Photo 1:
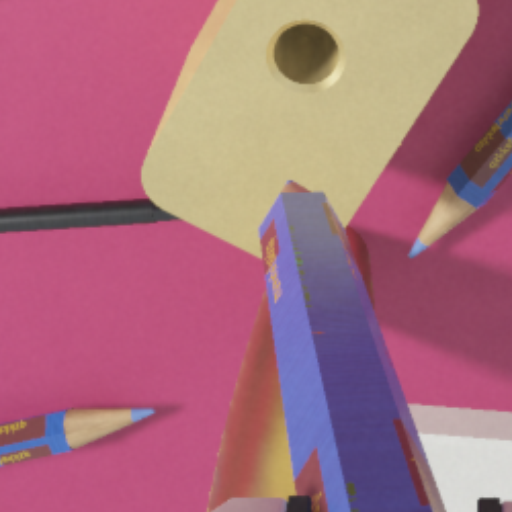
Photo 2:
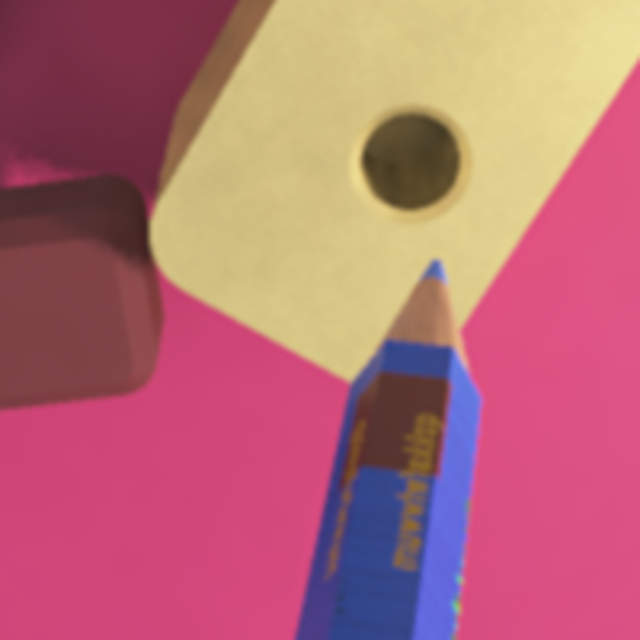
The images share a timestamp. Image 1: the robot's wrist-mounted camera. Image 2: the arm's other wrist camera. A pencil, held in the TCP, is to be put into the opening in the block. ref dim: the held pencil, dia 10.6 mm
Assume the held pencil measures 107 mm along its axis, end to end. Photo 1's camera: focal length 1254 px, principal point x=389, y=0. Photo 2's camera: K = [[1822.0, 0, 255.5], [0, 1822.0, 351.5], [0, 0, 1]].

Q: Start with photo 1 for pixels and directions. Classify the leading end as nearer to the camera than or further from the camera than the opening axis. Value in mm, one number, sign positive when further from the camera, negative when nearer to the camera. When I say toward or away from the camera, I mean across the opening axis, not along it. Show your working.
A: Photo 1: leading end at x=290, y=183, opening at x=305, y=57
Photo 2: leading end at x=436, y=263, opening at x=411, y=164
Let g be the gap along the axis, d the offset away from photo 1's camera, and s the offset to the right in photo 1
s ≈ 1.0 mm
In photo 1 it looks 17.8 mm out along the axis: 0.39 g + 0.92 d - 0.01 s = 17.8
In photo 2 it looks 9.1 mm out along the axis: 0.26 g - 0.86 d - 0.45 s = 9.1
Solving: g = 41.9 mm, d = 1.6 mm
Answer: 1.6
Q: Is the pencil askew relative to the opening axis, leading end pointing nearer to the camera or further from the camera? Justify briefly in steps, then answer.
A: Leading end at x=290, y=183
50 mm back along its center line: x=323, y=317
If it were straight, that would be at x=249, y=419
The difference has a component of 101.0 px nearer to the camera
At about 8.25 px/mm, that's 101.0 / 8.25 = 12.2 mm
Its back end leans asin(12.2 / 50) = 14° that way, so its leading end points further from the camera
Answer: further
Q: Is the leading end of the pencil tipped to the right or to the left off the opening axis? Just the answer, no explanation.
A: left
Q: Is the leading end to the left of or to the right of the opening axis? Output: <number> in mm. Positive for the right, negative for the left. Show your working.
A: Leading end at x=290, y=183, opening at x=305, y=57
Gap along the axis ≈ 41.7 mm
Pushed straight in, it lands at x=310, y=65
Its miss has a component of 6.1 px to the right
Scale that way ≈ 5.87 px/mm
Offset = 6.1 / 5.87 = 1.0 mm
Answer: 1.0
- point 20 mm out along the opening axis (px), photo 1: x=296, y=106
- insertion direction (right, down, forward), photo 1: [0.01, -0.35, 0.94]
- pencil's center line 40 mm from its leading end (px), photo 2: x=390, y=544
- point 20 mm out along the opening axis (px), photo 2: x=425, y=214
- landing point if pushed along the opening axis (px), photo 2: x=404, y=150
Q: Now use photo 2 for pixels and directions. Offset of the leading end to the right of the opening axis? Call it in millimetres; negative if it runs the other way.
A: -0.8
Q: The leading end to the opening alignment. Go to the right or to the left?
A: right
